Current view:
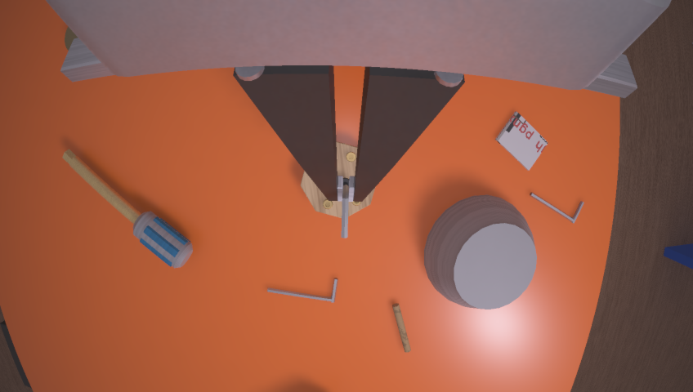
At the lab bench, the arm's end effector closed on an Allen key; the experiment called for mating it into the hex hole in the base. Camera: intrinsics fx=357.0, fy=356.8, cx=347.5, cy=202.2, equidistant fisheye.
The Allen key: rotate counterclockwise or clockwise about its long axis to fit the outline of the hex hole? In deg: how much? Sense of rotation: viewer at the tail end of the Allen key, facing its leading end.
Hard to tell from this view: probably between 11° clockwise and 33° counterclockwise. I'd look again from closer, or from another side.
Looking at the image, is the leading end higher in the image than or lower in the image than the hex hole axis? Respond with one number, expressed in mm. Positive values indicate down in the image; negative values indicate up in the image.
0.0
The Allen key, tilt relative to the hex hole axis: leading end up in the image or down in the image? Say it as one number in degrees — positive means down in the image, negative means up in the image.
0
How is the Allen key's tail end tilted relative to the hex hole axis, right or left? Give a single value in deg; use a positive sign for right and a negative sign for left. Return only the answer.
0
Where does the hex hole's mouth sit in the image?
(345, 184)
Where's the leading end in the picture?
(345, 187)
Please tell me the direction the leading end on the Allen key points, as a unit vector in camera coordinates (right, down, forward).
[0.00, -0.18, 0.98]
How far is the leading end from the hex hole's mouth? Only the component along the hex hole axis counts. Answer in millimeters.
Unclear from nearly end-on: about 7 to 28 mm. A look from the side would help.
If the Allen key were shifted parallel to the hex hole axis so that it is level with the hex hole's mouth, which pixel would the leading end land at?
(345, 184)
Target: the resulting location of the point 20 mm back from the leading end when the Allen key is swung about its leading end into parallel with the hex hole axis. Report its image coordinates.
(345, 192)
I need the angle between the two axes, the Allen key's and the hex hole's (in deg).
0
